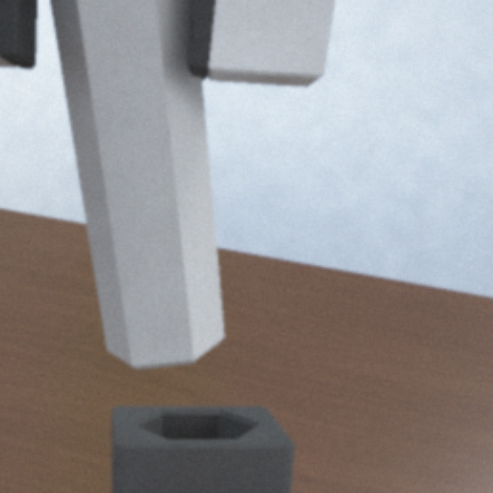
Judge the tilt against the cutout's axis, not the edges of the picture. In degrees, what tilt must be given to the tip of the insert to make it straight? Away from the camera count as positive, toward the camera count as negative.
-11°

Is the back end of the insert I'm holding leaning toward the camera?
Yes.

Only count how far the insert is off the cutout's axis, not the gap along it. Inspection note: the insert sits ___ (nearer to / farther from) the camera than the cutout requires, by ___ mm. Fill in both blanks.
Nearer to, 6.9 mm

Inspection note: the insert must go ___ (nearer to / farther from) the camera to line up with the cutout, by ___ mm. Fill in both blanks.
Farther from, 6.9 mm

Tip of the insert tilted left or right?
Right

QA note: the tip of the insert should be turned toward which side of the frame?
Left

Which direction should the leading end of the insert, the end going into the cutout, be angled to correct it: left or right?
left

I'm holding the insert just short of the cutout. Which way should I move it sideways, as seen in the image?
Right.

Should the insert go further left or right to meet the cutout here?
right

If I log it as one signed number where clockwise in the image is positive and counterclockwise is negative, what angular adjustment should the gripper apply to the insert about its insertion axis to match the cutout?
-7°
